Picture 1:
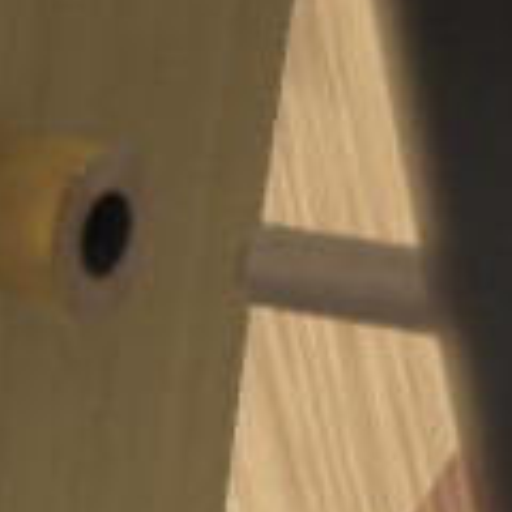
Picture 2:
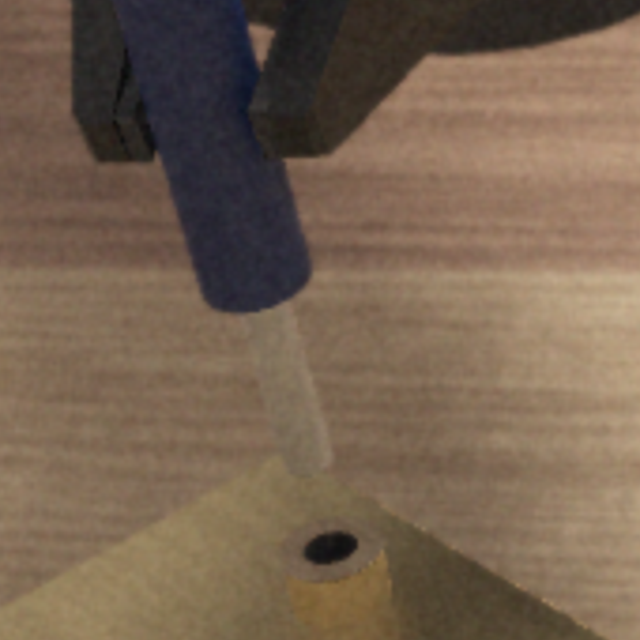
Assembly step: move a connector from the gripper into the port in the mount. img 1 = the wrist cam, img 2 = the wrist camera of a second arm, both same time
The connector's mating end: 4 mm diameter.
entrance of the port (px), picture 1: [105, 234]
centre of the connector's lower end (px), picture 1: [250, 262]
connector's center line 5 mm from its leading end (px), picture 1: [345, 278]
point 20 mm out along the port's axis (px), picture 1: [467, 324]
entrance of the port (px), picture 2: [330, 548]
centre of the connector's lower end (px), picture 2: [309, 466]
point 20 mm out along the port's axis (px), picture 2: [281, 333]
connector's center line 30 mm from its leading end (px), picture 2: [217, 143]
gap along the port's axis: 8.2 mm
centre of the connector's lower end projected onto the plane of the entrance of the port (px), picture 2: [329, 552]
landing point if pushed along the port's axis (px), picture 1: [110, 227]
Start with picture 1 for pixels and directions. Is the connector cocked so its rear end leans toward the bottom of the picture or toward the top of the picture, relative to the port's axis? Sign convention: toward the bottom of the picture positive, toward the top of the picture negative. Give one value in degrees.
-4
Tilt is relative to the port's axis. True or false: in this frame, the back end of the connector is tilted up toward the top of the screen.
True
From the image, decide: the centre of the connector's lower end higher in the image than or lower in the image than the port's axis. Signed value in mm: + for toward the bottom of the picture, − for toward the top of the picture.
-0.4
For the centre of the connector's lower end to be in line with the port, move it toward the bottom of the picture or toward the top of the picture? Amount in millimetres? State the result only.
down, 0.4 mm
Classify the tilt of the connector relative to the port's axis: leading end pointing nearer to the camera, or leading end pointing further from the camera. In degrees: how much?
nearer, 4 deg
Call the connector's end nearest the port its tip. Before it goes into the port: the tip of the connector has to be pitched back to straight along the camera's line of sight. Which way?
Away from the lens
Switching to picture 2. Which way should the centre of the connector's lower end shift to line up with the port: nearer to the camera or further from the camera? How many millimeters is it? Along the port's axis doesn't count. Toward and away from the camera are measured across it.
further, 0.5 mm
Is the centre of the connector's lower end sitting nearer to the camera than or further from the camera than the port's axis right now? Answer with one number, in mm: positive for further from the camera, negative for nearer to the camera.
-0.5
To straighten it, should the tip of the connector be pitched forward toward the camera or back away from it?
The tip should be pitched forward toward the camera.
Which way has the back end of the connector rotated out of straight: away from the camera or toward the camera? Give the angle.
Toward the camera, 5°
